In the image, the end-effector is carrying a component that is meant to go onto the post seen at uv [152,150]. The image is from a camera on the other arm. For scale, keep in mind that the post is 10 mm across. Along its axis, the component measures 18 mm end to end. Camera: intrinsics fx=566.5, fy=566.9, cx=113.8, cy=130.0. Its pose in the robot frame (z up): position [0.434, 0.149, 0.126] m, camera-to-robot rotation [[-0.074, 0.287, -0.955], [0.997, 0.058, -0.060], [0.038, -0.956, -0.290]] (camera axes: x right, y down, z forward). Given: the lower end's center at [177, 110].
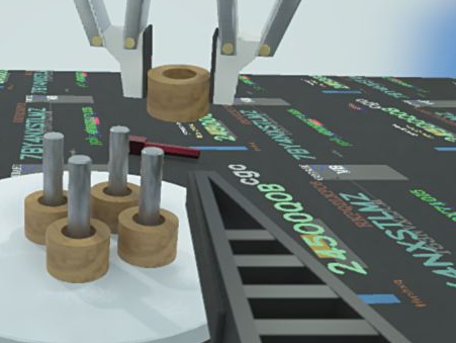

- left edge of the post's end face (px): [143, 149]
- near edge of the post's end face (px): [152, 153]
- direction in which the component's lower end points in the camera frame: [0.01, 0.91, 0.41]
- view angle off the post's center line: 71°
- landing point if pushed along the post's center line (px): [175, 142]
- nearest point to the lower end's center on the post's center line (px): [154, 116]
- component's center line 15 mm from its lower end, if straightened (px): [180, 78]
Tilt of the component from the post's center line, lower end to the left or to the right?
right
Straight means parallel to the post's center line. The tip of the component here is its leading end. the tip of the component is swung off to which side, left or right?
right
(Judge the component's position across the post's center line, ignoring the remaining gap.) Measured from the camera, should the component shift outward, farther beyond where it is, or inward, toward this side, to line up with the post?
Inward
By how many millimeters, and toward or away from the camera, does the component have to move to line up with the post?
13 mm toward the camera.
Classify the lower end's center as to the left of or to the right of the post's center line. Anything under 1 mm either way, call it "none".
right
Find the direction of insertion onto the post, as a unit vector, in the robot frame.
[0.00, 0.00, -1.00]
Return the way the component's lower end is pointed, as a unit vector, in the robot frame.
[-0.14, 0.04, -0.99]
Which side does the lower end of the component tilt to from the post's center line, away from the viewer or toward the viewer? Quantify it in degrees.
away, 8°
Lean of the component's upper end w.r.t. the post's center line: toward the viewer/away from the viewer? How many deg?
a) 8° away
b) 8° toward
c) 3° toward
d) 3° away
b
